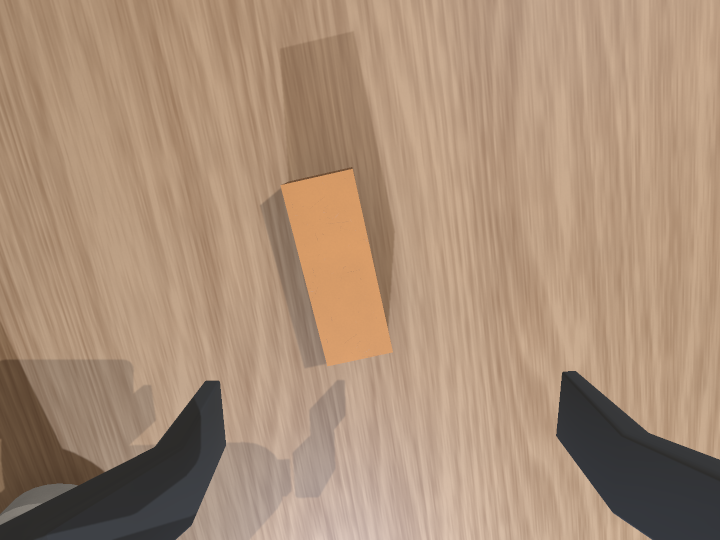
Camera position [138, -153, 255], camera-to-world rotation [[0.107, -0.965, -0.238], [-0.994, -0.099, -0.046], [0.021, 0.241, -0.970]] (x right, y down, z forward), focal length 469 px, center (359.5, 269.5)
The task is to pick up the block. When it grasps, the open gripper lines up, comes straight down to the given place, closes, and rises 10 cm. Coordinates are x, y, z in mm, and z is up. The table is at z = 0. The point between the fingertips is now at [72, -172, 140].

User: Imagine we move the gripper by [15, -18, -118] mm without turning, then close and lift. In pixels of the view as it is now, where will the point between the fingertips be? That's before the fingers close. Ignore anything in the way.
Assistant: [410, 263]

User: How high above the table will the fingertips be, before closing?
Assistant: 22 mm

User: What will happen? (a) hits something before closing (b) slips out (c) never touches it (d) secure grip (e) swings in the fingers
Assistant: a

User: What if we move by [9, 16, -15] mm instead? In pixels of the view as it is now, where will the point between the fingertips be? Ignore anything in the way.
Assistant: [339, 351]

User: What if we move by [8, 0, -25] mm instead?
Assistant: [388, 347]
